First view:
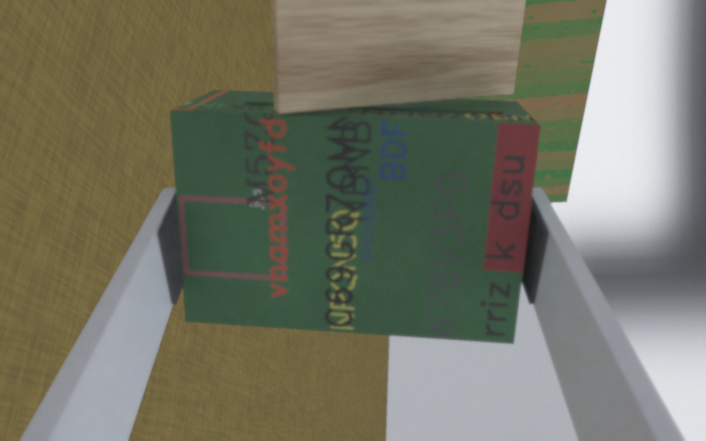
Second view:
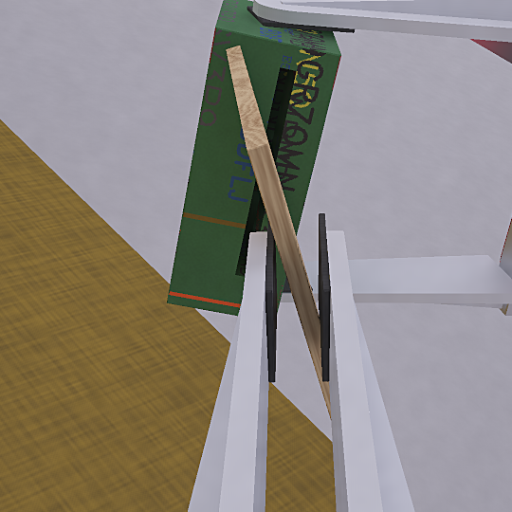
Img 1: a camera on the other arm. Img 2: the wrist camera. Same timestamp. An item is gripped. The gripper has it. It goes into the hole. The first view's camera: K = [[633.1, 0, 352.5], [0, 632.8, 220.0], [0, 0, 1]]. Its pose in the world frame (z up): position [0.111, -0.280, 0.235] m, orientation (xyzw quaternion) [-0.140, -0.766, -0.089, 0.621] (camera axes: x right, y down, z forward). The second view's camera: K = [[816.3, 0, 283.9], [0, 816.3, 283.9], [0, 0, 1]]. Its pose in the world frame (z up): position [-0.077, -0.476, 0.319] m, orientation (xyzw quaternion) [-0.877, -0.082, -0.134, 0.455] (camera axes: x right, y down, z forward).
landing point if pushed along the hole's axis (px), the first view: (400, 108)
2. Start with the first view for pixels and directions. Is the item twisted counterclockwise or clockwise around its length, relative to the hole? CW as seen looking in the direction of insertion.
counterclockwise
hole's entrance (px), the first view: (371, 108)
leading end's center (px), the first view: (401, 101)
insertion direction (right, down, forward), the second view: [-0.02, -0.47, 0.88]
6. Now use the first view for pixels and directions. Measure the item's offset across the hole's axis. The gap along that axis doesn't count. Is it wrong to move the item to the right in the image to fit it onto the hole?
Yes
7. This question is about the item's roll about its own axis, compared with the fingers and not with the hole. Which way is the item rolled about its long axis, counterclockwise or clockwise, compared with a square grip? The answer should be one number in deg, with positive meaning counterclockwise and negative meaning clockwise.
14.1
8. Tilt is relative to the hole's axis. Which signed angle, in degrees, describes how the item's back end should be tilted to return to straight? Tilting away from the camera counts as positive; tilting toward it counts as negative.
+5.2°
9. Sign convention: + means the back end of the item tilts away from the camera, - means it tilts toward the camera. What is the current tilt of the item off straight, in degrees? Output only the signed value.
-5.2
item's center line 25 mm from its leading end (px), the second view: (274, 188)
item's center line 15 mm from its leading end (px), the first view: (404, 42)
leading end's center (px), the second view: (265, 157)
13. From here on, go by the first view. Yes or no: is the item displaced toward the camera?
No
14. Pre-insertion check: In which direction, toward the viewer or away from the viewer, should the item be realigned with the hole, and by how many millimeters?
Toward the viewer, 0.7 mm
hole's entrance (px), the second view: (263, 179)
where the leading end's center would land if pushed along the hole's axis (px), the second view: (265, 155)
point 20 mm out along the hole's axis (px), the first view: (374, 27)
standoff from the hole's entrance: 1.9 mm
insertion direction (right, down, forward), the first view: [-0.02, 0.94, 0.34]
